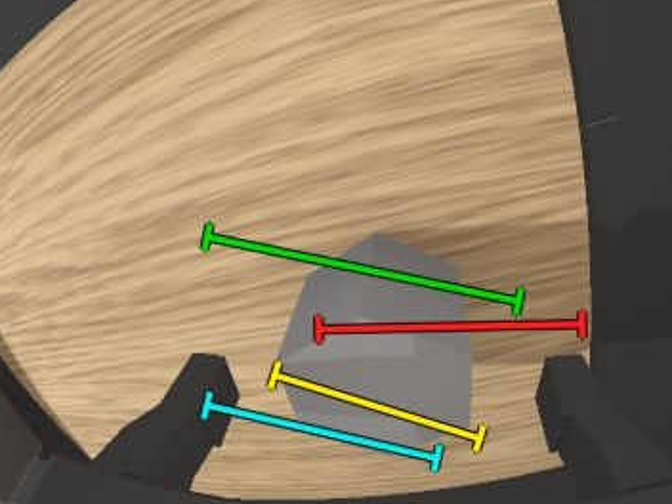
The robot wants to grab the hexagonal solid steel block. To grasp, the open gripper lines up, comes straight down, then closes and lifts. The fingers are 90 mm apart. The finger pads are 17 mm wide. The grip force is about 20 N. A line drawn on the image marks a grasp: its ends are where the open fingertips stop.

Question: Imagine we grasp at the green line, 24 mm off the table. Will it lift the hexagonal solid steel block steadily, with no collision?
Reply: No
